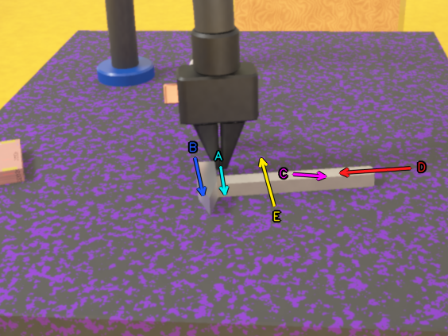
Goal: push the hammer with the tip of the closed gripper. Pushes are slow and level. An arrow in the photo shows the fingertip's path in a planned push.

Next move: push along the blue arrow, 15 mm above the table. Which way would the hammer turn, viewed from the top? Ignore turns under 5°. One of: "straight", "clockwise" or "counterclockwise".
counterclockwise
